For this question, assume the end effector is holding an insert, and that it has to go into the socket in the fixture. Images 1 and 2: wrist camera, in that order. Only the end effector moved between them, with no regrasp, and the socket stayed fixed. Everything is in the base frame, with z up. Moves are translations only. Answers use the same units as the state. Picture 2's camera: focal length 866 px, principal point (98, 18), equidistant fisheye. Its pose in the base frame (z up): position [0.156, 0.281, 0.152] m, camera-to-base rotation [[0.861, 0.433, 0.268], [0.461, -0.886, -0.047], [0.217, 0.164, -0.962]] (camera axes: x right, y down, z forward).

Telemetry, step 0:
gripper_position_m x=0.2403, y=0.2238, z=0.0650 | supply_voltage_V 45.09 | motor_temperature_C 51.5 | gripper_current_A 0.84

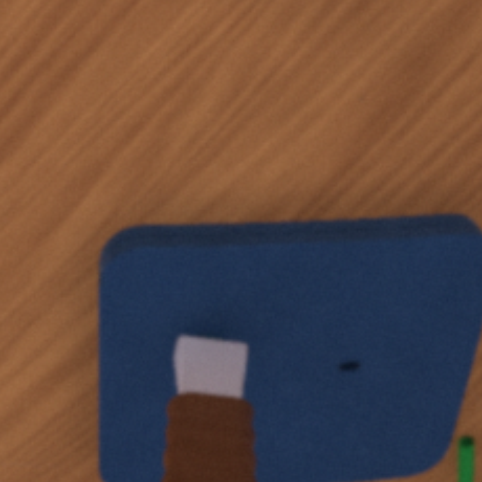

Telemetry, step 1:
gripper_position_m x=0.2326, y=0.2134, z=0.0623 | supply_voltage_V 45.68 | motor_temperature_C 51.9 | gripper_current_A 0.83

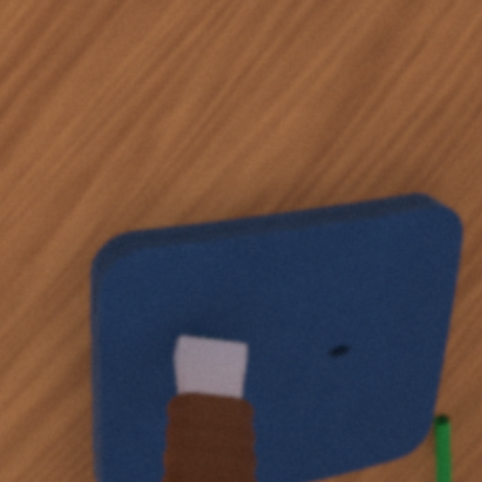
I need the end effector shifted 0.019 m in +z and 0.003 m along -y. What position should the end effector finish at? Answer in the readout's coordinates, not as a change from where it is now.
x=0.2326, y=0.2104, z=0.0813
